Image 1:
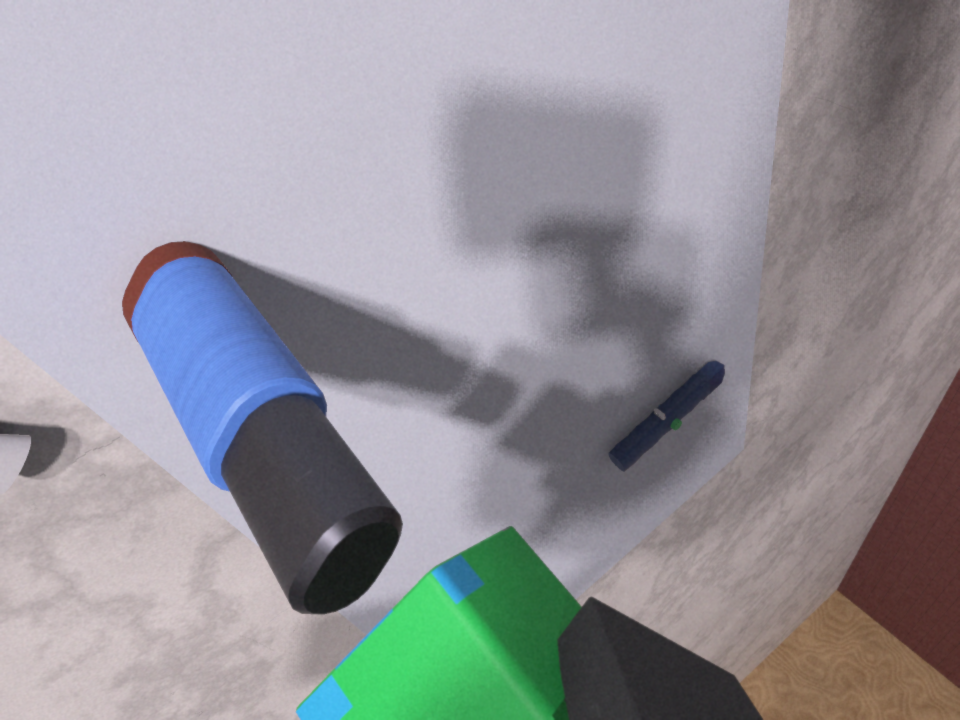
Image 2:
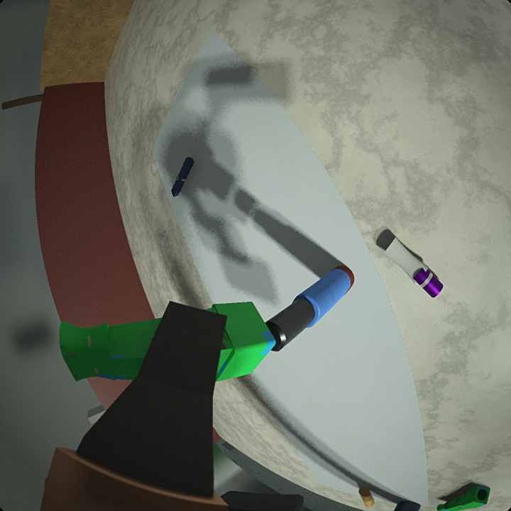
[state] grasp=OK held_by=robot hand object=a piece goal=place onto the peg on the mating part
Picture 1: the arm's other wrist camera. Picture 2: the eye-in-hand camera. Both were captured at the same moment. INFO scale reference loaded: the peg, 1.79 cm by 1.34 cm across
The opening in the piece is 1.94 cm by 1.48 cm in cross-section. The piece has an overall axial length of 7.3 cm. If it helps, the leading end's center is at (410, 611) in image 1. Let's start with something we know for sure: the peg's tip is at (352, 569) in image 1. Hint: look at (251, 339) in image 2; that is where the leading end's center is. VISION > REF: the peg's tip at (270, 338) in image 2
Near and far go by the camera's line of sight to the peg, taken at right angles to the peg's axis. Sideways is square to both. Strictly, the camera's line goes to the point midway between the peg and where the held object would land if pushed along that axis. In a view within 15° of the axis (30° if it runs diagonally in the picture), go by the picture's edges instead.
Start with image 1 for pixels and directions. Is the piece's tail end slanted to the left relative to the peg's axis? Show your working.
Leading end at (410, 611)
10 mm back along its center line: (462, 680)
If it were straight, that would be at (455, 678)
The difference has a component of 5.1 px to the right
At about 8.98 px/mm, that's 5.1 / 8.98 = 0.6 mm
Its tail end leans asin(0.6 / 10) = 3° that way, so its leading end points to the left
=> no
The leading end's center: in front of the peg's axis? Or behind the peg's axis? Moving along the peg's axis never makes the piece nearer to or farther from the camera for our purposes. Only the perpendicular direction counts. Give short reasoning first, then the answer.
Image 1: leading end at (410, 611), peg at (352, 569)
Image 2: leading end at (251, 339), peg at (270, 338)
Let g be the gap along the axis, d the offset away from image 1's camera, and s the offset to the right in image 1
s ≈ 3.0 mm
In image 1 it looks 8.3 mm out along the axis: 0.84 g + 0.53 d - 0.01 s = 8.3
In image 2 it looks -4.8 mm across the axis (down is positive): -0.91 d - 0.42 s = -4.8
Solving: g = 7.5 mm, d = 3.9 mm
=> behind
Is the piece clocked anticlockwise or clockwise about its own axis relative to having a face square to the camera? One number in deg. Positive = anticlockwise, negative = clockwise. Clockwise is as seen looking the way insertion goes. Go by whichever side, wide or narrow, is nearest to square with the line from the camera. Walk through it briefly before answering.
Across its leading end, its midline runs from (348, 674) to (478, 541)
Square to the camera, that would run from (319, 689) to (492, 540)
So it's rolled about 36° anticlockwise
=> 36
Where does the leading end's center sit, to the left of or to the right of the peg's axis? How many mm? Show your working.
Leading end at (410, 611), peg at (352, 569)
Gap along the axis ≈ 7.4 mm
Pushed straight on, it lands at (381, 568)
Its miss has a component of 24.4 px to the right
Scale that way ≈ 8.19 px/mm
Offset = 24.4 / 8.19 = 3.0 mm
=> right, 3.0 mm
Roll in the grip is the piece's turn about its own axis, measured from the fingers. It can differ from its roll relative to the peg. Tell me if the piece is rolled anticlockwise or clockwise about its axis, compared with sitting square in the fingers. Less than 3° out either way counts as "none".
none
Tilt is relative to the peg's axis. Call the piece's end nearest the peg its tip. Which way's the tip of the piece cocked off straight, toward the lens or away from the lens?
Toward
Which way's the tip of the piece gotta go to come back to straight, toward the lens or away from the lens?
Away
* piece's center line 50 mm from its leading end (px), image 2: (131, 353)
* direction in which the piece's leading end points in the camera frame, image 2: [0.81, 0.05, 0.58]
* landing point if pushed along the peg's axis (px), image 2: (262, 331)
